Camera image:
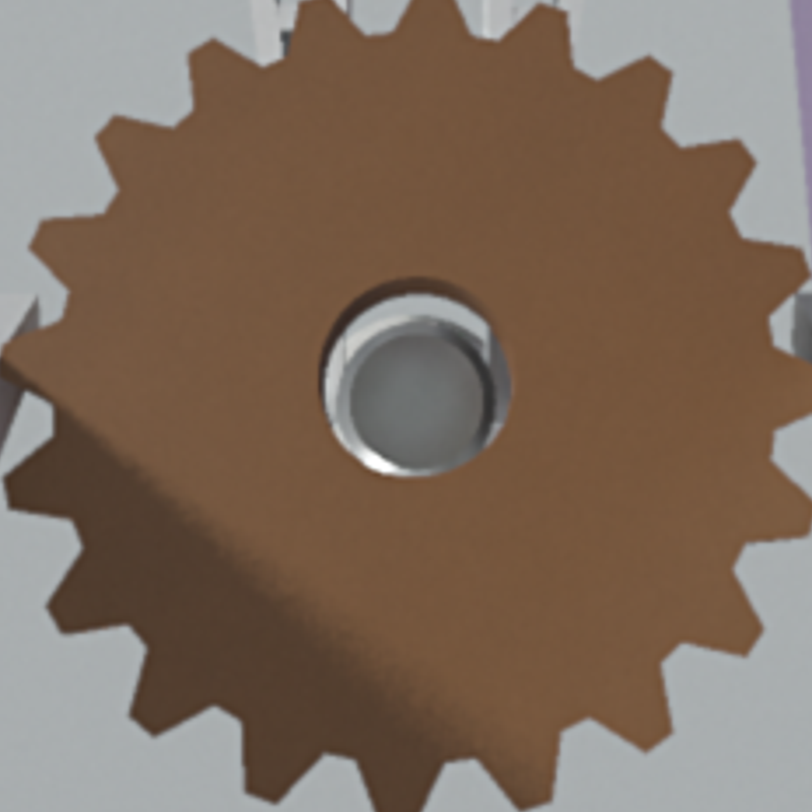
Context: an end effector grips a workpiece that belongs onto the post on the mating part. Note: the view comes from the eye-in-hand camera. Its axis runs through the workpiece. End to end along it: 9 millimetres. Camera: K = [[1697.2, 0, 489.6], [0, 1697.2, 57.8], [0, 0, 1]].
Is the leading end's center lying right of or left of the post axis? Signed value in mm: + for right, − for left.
0
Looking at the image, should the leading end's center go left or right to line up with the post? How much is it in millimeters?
0 mm
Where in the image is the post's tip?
(416, 401)
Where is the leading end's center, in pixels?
(418, 387)
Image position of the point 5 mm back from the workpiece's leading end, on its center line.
(417, 380)
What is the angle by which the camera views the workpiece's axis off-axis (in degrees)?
6.4°
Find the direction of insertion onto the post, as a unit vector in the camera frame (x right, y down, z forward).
[-0.05, 0.26, 0.97]
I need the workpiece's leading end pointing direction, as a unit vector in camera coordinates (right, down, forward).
[-0.03, 0.30, 0.95]
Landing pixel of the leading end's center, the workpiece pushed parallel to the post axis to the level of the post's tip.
(417, 394)
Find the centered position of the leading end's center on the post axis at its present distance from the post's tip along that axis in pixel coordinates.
(417, 395)
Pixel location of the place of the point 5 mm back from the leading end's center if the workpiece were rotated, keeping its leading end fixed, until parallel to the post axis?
(418, 383)
